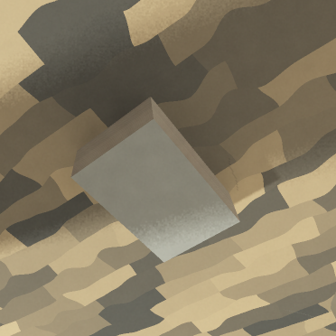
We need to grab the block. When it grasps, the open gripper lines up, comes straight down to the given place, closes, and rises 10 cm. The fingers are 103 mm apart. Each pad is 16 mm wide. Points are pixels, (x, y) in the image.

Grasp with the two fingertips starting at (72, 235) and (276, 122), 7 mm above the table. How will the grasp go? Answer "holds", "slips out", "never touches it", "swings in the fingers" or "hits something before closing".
holds
